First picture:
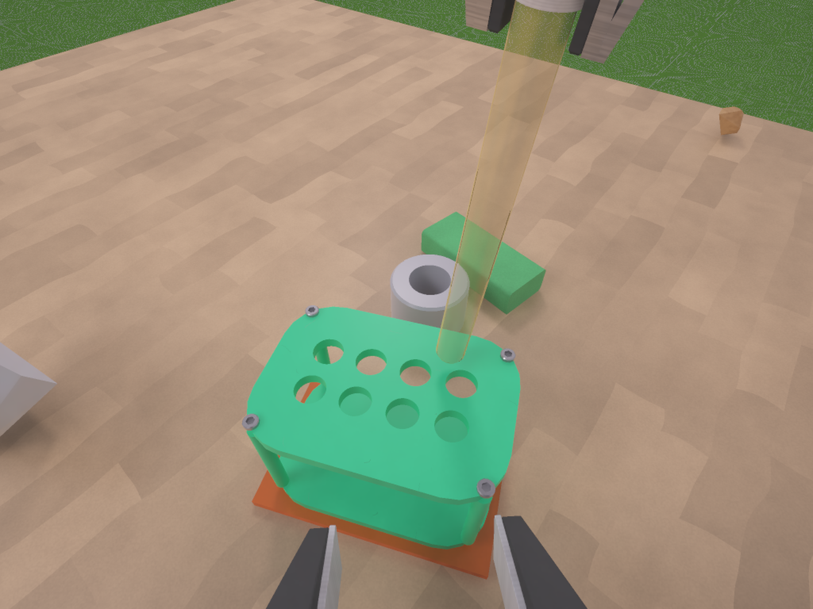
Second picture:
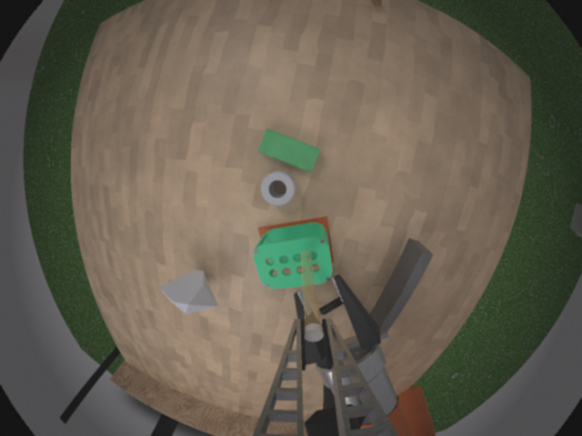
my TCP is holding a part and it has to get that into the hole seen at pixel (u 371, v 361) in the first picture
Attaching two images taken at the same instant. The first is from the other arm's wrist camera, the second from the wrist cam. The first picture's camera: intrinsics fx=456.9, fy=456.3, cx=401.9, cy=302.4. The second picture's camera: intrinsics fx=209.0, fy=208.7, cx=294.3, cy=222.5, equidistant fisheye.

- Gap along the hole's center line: 6.8 mm
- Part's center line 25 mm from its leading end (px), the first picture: (463, 303)
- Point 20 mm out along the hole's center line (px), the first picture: (367, 323)
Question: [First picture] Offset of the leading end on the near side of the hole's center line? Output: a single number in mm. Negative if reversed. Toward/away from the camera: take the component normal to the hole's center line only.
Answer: +0.5
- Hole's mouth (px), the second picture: (283, 259)
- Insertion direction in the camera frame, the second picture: [0.09, -0.30, 0.95]
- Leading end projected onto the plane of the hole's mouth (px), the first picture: (448, 364)
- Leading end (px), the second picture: (305, 254)
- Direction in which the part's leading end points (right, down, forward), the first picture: [-0.06, 0.61, 0.79]
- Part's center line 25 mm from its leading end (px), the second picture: (307, 267)
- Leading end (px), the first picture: (450, 352)
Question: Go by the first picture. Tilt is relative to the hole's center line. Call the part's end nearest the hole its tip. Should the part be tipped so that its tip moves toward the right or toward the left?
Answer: Its tip should move toward the right.
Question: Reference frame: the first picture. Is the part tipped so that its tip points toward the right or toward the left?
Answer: Its tip points toward the left.
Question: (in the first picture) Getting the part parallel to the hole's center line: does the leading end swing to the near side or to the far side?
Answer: Near side
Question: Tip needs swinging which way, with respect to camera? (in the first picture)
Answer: Toward the camera.
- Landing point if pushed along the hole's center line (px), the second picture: (306, 251)
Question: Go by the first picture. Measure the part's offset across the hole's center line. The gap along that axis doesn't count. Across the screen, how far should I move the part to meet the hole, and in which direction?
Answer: 25.3 mm to the left
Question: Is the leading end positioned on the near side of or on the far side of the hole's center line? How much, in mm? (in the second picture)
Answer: 14.6 mm to the near side
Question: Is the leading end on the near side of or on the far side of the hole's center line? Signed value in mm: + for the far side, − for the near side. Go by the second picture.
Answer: -14.6
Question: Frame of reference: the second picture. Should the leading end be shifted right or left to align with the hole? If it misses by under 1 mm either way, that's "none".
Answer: Left
